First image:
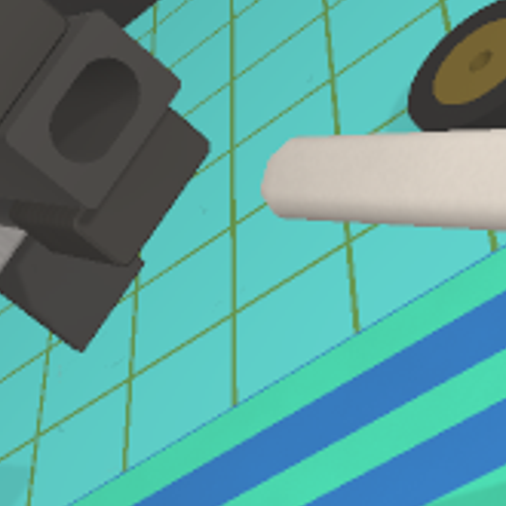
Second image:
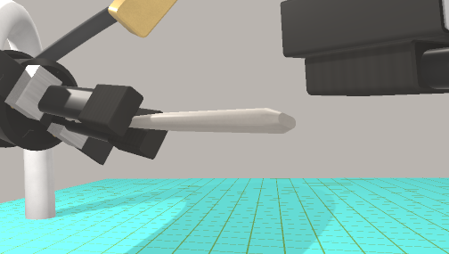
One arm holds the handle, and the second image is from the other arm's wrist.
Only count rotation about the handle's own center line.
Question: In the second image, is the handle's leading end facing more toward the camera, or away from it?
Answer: Toward
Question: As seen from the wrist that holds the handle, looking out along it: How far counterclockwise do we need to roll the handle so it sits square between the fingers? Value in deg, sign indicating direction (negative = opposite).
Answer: 12
